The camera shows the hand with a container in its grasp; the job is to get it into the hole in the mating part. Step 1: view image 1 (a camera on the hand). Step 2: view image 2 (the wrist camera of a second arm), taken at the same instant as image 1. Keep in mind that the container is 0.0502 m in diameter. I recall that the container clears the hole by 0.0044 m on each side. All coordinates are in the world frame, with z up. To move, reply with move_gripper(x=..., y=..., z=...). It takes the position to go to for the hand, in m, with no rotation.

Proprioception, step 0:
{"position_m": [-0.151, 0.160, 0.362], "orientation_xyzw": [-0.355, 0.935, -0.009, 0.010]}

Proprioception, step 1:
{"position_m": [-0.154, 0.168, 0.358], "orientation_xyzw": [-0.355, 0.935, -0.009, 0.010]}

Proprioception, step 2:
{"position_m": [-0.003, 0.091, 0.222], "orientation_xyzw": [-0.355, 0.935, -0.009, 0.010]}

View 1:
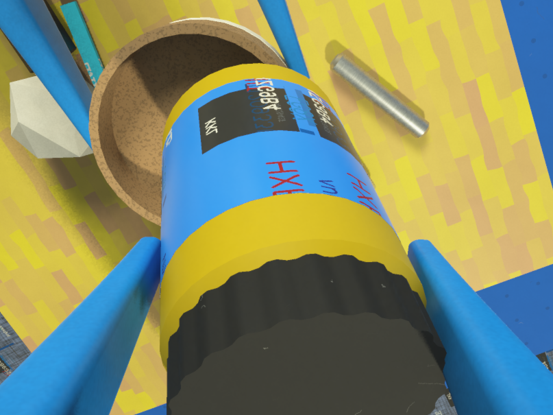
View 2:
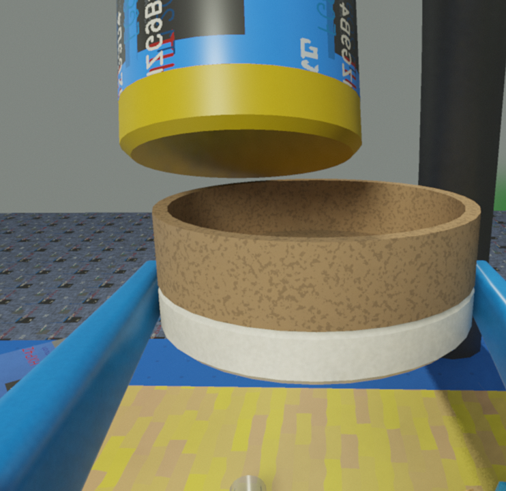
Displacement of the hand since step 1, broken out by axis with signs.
[0.151, -0.077, -0.136]
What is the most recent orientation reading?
[-0.355, 0.935, -0.009, 0.010]
